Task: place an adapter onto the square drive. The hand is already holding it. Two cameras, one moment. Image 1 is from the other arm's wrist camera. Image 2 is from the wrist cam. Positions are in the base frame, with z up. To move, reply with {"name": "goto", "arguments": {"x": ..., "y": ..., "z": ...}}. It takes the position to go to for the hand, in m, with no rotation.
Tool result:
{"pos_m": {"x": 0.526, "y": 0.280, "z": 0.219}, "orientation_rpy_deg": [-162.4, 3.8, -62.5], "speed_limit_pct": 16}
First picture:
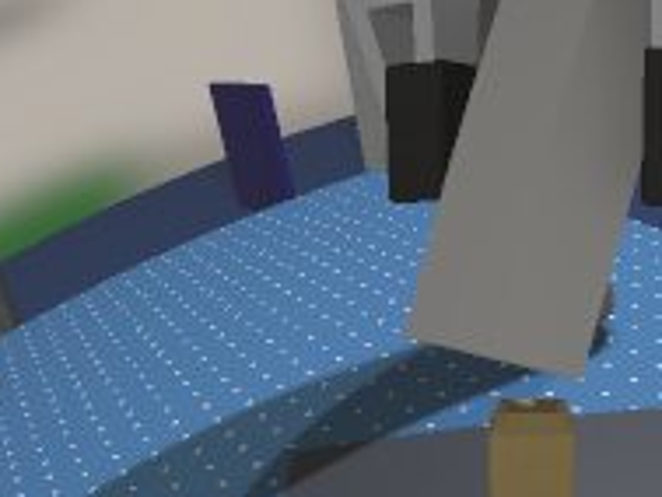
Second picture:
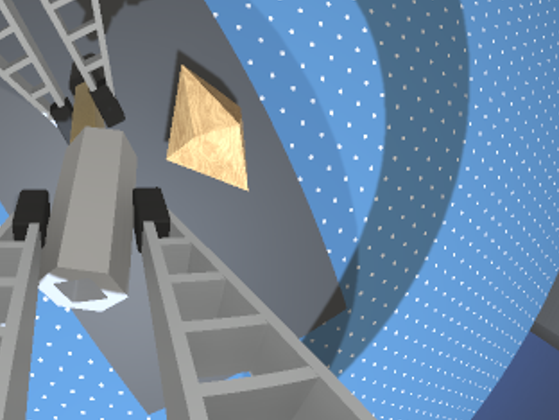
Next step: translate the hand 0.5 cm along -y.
{"name": "goto", "arguments": {"x": 0.526, "y": 0.275, "z": 0.219}}
